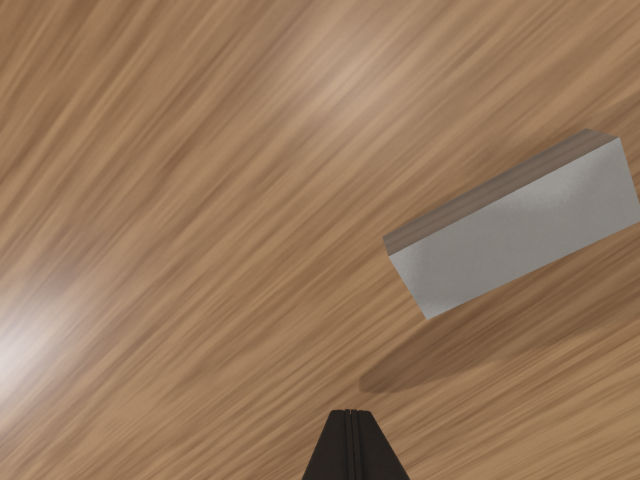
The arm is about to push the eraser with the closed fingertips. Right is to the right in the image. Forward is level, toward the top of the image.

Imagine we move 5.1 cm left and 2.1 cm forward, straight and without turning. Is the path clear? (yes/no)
yes

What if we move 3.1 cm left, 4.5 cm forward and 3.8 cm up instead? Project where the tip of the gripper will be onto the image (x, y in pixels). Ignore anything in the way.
(206, 409)
